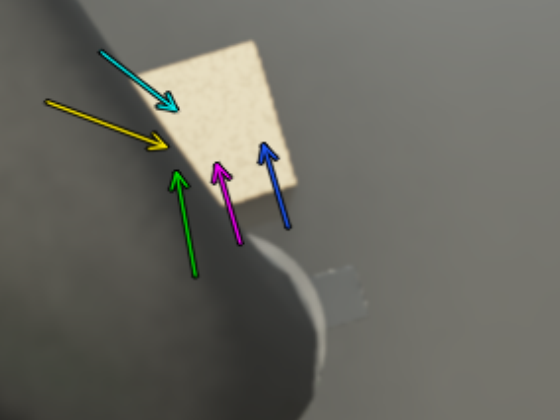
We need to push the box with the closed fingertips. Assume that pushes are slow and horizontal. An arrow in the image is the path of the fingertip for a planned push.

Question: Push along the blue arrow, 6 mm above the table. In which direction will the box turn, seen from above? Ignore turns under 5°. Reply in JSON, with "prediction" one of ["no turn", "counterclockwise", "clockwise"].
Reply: {"prediction": "counterclockwise"}
